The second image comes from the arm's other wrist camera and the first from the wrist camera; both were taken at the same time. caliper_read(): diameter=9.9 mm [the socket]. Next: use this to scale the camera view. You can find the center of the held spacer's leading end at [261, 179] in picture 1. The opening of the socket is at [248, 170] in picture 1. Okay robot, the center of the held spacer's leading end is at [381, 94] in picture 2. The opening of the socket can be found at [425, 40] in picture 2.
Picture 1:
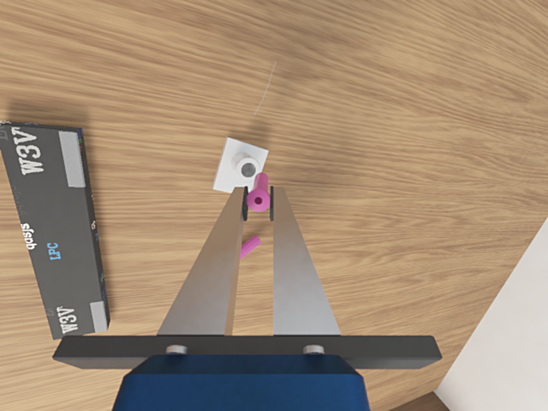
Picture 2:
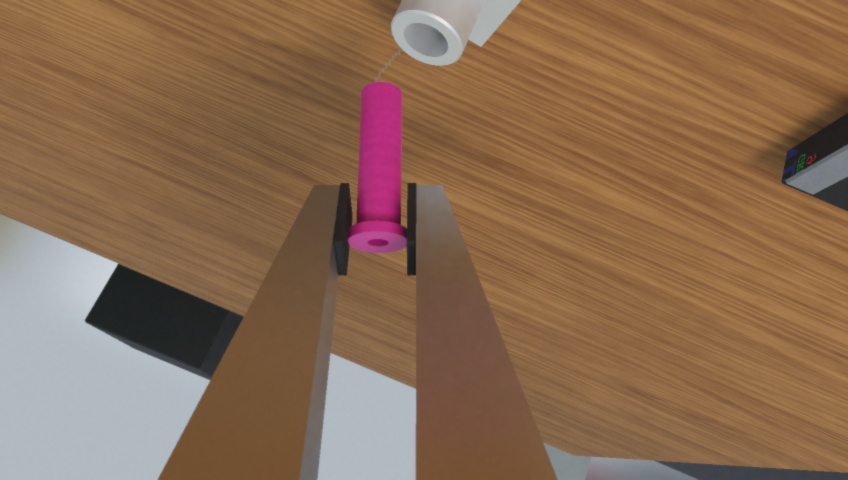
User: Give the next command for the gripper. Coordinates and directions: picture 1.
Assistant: Swing the held spacer's back end 21° right, pivoting on its tip. Move the held spacer 3.2 mm left and 1.0 mm up in the image. Then guide it straight in.

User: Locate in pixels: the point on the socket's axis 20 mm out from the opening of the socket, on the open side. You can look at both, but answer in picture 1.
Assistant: [258, 180]

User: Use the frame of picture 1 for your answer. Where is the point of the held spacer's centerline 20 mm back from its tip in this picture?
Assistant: [259, 191]

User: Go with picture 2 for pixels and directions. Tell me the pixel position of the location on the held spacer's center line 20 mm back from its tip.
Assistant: [379, 185]

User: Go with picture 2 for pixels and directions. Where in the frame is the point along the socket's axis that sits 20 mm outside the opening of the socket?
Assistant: [389, 117]

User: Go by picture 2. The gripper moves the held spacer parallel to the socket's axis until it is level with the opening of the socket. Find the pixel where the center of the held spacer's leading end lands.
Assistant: [411, 32]

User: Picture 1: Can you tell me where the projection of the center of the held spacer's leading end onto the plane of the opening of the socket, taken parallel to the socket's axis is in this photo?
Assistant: [253, 171]
